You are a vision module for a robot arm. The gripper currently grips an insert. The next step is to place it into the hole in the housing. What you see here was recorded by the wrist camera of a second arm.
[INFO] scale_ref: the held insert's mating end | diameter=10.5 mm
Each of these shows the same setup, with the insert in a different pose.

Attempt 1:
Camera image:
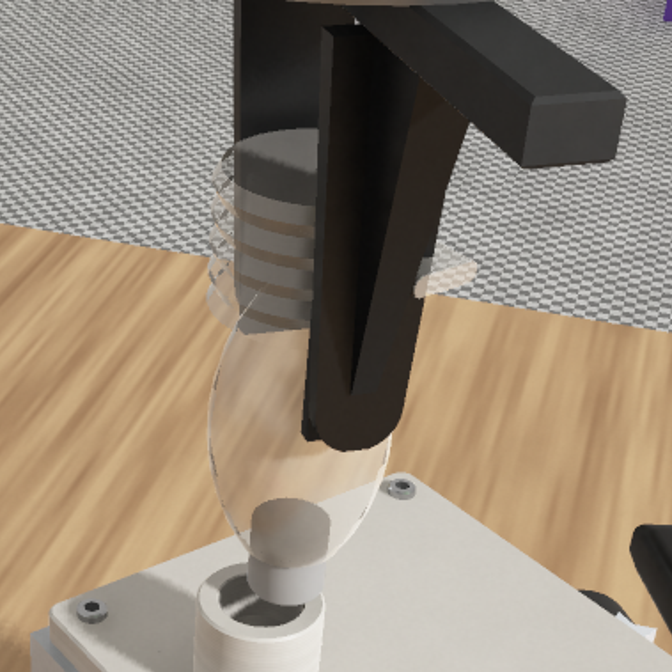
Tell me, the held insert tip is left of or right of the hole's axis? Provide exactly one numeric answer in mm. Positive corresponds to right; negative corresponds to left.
3.2
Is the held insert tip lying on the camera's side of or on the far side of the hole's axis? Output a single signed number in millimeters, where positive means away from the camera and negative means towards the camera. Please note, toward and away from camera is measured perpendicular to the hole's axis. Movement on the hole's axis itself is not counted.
1.3
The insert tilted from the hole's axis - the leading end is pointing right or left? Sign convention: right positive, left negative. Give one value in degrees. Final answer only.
0.0
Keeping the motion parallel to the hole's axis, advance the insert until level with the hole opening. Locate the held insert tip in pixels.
(284, 595)
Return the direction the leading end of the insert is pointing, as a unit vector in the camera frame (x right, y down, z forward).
[0.00, 0.83, 0.56]

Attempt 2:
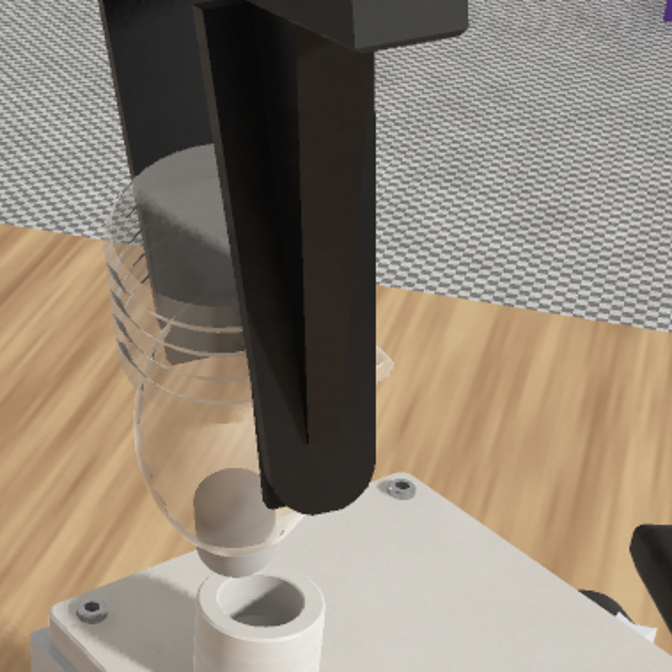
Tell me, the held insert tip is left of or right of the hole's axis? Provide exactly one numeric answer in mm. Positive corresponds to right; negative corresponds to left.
-3.8
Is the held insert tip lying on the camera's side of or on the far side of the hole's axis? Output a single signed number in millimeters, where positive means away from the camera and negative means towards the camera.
-1.2
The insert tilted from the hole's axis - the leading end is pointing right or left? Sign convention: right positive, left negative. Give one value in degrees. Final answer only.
2.8
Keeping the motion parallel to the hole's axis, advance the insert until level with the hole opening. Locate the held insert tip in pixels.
(232, 602)
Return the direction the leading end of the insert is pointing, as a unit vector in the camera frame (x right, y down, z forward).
[0.09, 0.58, 0.81]

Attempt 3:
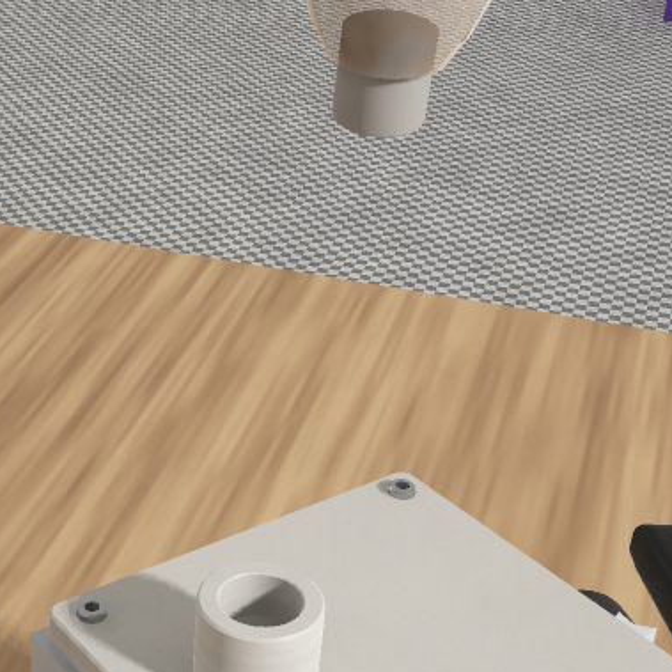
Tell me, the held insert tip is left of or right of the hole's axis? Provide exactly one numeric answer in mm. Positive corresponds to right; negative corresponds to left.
9.1
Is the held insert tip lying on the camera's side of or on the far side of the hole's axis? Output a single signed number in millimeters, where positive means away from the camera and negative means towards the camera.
3.3
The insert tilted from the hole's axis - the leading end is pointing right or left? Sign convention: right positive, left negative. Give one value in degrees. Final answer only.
-1.7
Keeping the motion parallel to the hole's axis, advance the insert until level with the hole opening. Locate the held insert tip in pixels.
(327, 591)
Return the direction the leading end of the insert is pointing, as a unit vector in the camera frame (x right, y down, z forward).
[-0.02, 0.78, 0.63]

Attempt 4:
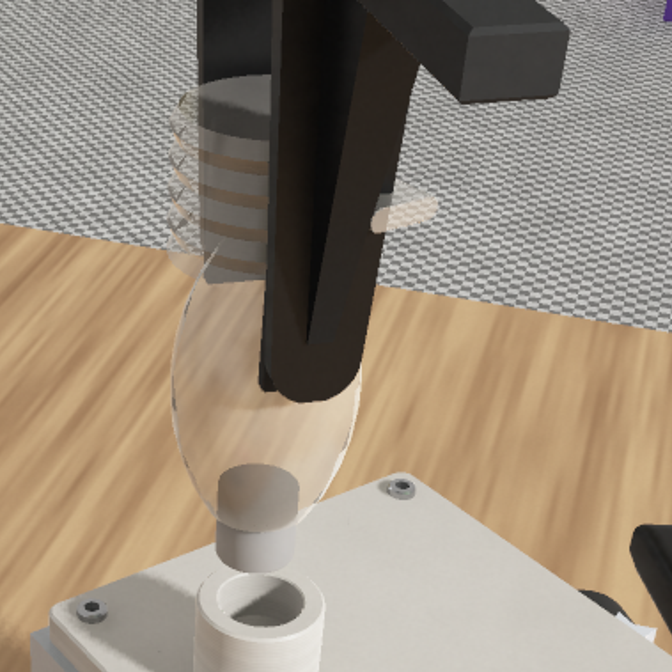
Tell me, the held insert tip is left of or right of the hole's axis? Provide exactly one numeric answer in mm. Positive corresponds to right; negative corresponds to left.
-1.3
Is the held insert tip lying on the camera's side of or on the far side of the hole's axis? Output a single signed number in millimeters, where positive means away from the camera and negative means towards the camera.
-2.2
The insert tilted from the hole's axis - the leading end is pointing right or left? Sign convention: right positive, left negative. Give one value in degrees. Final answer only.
0.5
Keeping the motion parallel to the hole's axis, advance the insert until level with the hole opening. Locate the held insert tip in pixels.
(250, 608)
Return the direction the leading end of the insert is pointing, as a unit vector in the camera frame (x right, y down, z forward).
[0.00, 0.85, 0.53]

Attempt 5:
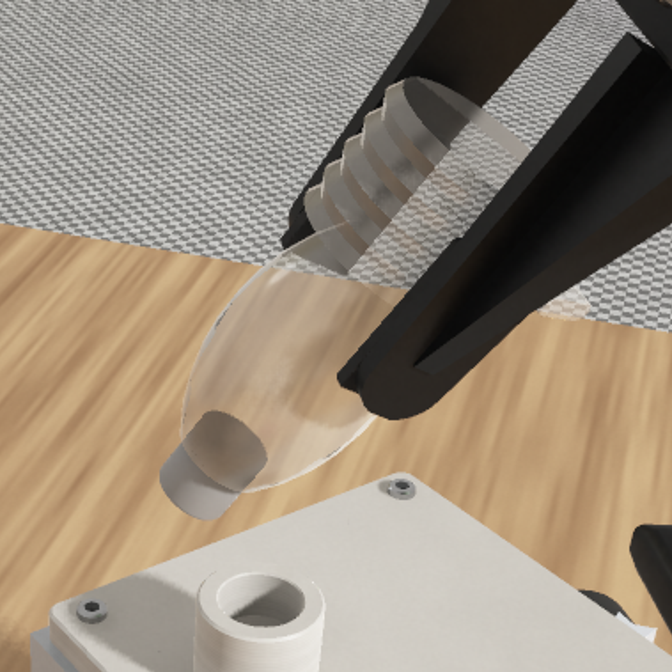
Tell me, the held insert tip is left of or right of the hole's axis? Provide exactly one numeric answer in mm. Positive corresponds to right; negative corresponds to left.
-10.5
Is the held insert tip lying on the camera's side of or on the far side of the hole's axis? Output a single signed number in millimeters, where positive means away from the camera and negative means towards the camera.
4.3
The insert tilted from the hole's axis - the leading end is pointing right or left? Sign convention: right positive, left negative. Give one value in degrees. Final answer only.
-31.6
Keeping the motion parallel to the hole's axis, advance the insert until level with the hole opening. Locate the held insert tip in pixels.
(186, 575)
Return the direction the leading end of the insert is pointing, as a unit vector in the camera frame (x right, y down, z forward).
[-0.52, 0.66, 0.54]

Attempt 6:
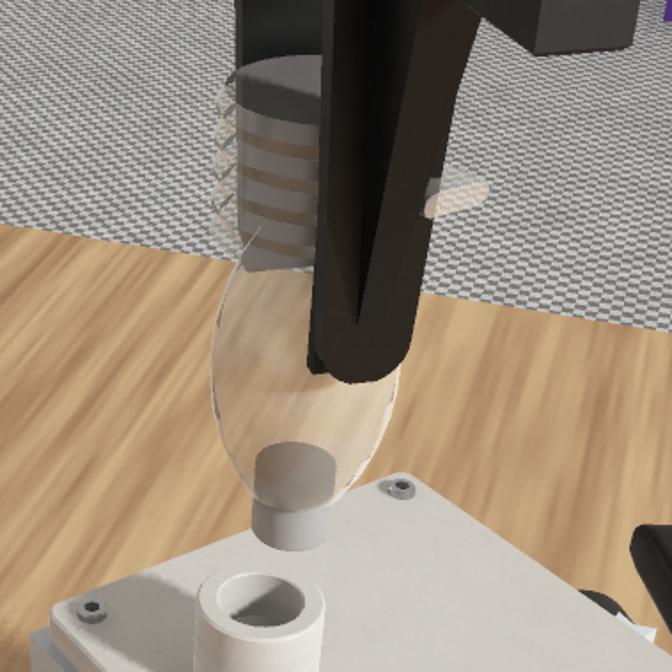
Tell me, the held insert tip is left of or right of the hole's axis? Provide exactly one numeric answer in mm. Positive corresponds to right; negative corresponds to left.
3.2
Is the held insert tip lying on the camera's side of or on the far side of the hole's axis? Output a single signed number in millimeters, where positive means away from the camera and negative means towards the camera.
1.2
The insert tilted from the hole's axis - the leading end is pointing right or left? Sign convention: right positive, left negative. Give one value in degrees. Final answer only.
0.0
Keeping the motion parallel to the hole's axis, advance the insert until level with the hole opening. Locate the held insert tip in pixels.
(284, 595)
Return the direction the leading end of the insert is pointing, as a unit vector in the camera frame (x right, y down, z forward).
[0.00, 0.83, 0.56]
